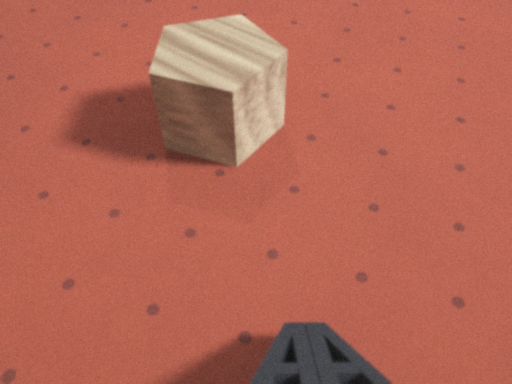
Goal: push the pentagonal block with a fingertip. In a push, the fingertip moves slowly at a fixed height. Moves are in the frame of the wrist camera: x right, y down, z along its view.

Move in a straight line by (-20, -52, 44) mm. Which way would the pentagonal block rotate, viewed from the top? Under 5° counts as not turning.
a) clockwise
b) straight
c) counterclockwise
b

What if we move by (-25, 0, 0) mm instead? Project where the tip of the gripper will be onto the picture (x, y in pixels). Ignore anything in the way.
(186, 342)

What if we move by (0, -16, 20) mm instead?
(295, 253)

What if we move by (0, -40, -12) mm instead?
(311, 152)

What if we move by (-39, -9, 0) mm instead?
(125, 303)
